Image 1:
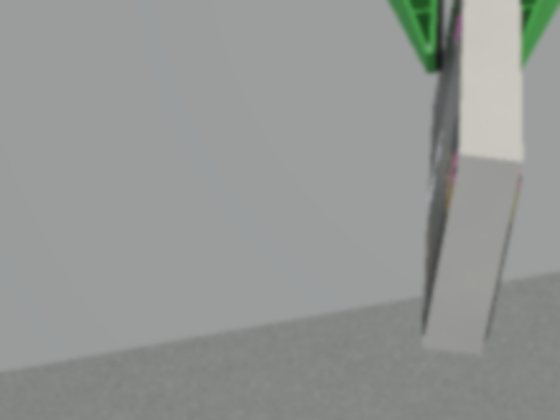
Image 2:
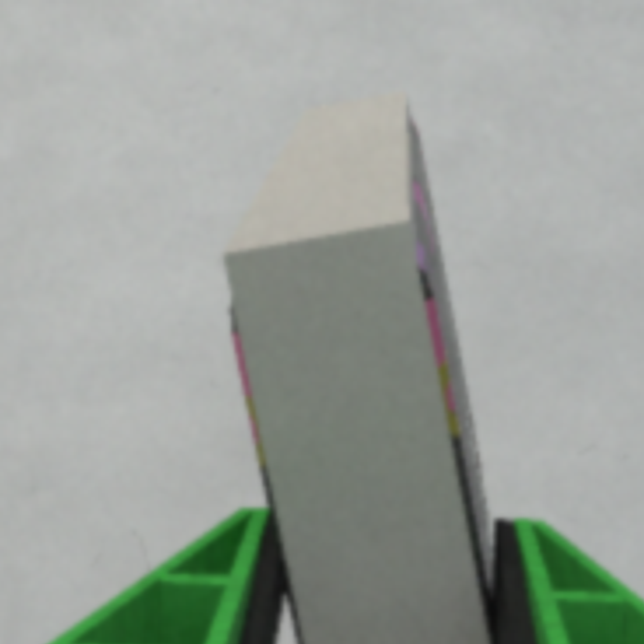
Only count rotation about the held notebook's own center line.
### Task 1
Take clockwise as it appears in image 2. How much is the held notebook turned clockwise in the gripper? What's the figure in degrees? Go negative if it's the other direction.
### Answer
-11.7
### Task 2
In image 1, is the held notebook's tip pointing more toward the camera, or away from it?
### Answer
Toward
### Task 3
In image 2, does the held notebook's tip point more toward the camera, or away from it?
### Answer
Away
